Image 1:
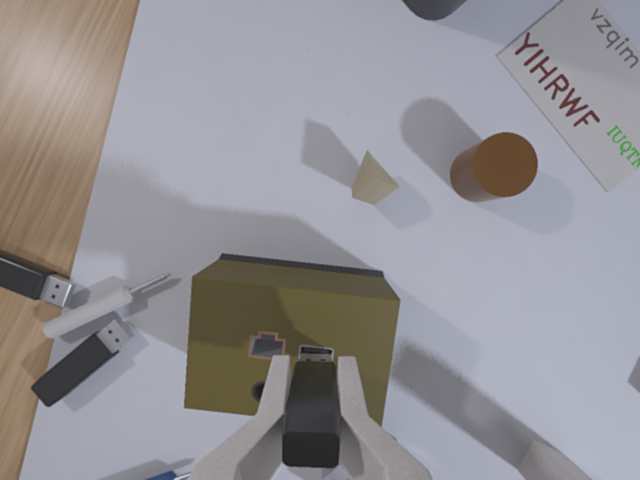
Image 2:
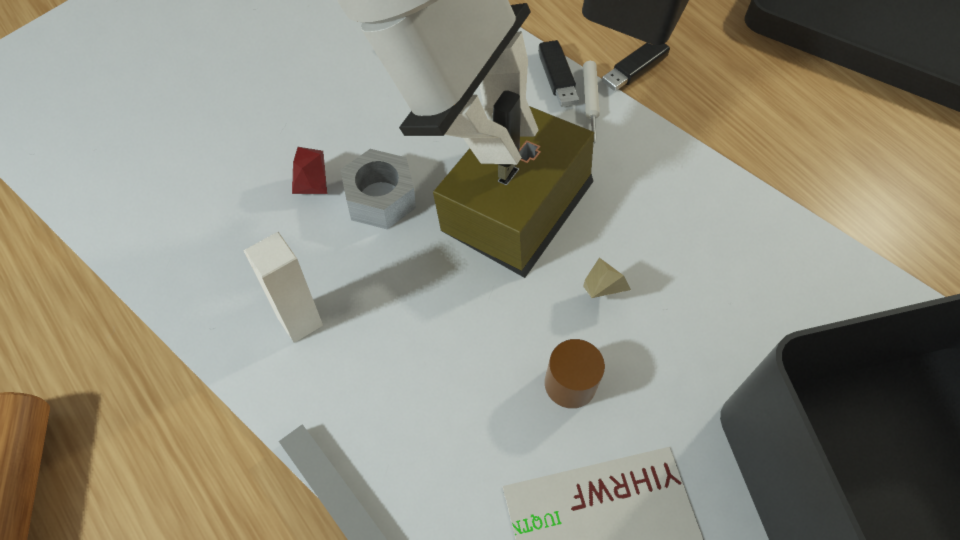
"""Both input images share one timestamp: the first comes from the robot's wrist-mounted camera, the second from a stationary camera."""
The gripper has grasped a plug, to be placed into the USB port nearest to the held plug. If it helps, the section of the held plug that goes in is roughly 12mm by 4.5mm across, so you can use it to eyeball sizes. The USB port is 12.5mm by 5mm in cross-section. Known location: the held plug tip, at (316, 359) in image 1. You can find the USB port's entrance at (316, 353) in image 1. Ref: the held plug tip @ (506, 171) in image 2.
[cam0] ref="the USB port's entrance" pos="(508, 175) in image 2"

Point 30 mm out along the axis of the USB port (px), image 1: (314, 397)
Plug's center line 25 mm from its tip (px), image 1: (313, 392)
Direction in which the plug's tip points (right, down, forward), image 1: [0.03, -0.09, 1.00]
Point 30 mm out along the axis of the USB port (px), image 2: (505, 136)
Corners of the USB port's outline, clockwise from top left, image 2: (510, 165), (518, 169), (506, 184), (498, 181)
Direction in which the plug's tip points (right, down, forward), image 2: [0.03, 0.53, 0.85]
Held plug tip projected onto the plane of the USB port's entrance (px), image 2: (506, 174)
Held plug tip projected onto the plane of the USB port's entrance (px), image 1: (316, 356)
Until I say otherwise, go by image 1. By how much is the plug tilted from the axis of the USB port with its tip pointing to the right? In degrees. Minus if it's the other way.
1
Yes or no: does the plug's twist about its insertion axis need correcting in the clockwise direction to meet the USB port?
Yes
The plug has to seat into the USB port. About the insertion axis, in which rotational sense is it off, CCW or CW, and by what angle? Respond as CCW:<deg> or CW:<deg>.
CCW:6
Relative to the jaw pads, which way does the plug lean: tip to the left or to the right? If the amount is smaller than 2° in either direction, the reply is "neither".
neither
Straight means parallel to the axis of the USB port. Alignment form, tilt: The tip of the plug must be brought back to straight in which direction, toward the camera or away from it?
The tip must be brought back 3° toward the camera.
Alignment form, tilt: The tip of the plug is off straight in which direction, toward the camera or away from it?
The tip is off straight by 3° away from the camera.
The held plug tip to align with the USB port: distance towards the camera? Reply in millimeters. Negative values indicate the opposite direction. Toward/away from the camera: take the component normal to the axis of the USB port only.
1
